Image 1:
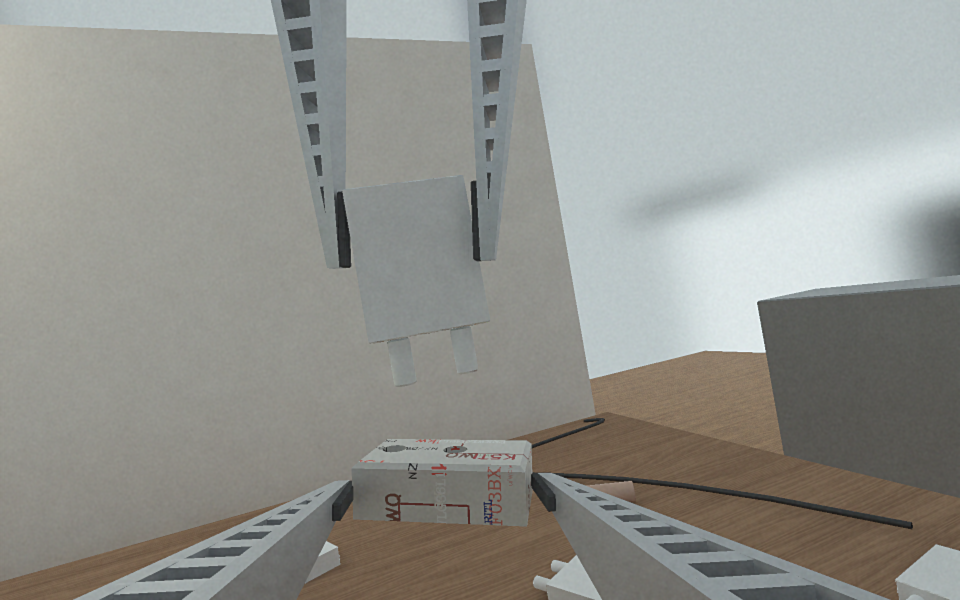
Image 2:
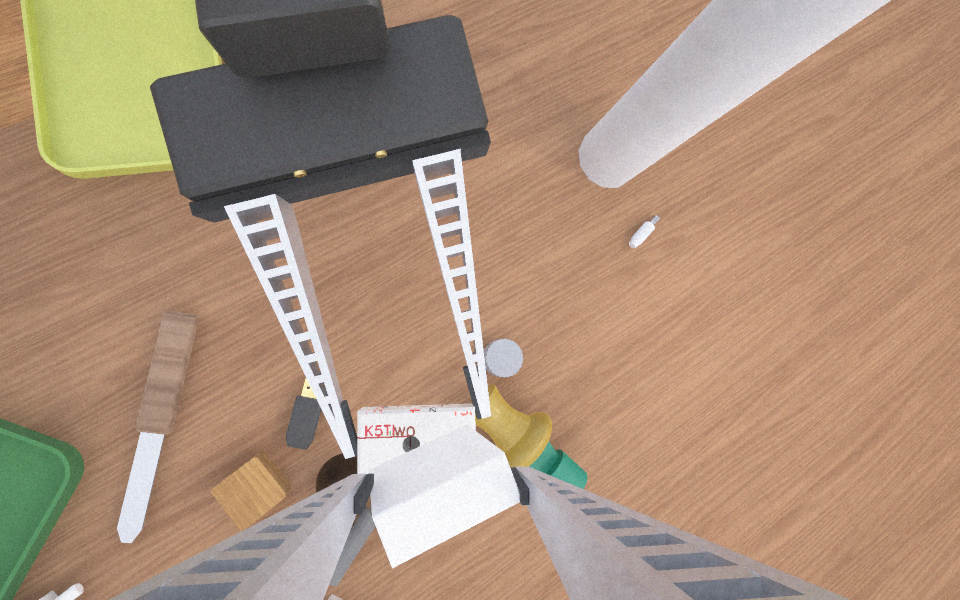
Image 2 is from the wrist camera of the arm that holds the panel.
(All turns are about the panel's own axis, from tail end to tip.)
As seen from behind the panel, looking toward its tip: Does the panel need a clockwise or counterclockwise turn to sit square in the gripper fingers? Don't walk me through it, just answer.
Clockwise

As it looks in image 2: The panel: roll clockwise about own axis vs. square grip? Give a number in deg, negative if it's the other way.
-20.6

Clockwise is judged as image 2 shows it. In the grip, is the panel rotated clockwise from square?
No

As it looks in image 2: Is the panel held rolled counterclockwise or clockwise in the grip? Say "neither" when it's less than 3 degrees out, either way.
Counterclockwise
